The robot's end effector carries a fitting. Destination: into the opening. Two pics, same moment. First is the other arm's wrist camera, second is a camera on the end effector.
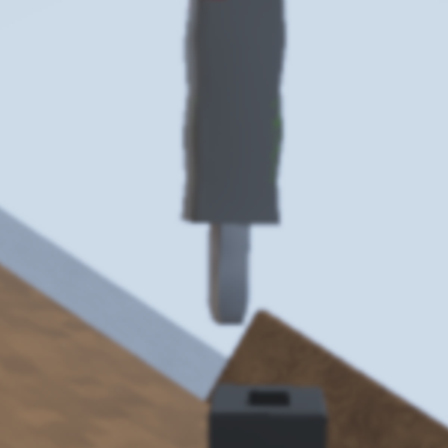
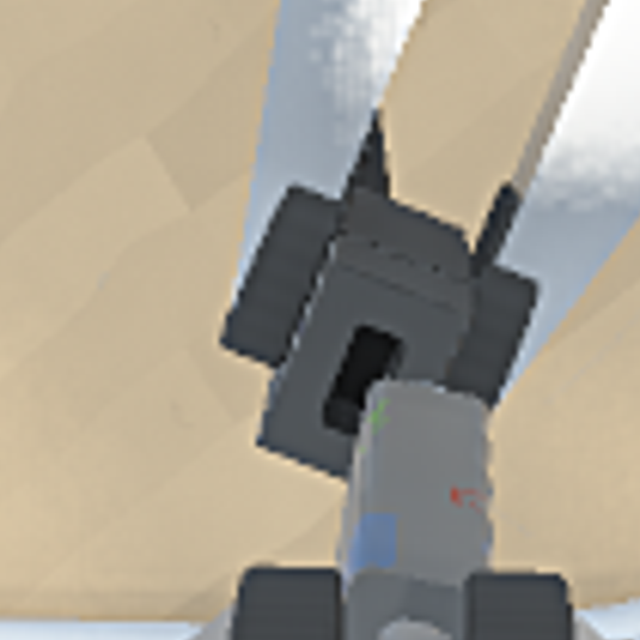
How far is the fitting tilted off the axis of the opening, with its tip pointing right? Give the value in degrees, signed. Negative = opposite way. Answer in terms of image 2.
1
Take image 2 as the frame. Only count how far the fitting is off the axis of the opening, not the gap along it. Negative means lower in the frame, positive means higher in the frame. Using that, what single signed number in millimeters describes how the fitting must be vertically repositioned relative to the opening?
+1.4 mm
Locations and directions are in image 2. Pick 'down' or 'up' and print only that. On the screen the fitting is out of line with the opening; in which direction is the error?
down
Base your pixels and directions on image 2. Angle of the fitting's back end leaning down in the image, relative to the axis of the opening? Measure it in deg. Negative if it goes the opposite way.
1
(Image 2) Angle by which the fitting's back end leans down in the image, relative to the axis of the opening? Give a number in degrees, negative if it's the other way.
1
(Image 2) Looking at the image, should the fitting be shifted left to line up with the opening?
Yes
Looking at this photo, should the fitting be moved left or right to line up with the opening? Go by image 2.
It should be moved left.
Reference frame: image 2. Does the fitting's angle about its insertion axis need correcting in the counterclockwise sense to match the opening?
No.
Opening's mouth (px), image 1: (268, 398)
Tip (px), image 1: (226, 322)
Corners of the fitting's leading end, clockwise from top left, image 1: (210, 319), (234, 319), (243, 325), (218, 325)
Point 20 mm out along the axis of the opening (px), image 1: (273, 211)
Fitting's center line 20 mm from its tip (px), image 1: (231, 129)
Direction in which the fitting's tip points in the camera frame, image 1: [-0.03, 0.97, 0.22]
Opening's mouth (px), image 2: (363, 382)
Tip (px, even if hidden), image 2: (417, 426)
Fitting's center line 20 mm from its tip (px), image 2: (412, 505)
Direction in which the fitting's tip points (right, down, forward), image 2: [0.05, -0.34, 0.94]
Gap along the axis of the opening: 0.82 cm
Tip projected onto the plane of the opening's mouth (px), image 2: (417, 399)
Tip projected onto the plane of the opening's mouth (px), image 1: (225, 397)
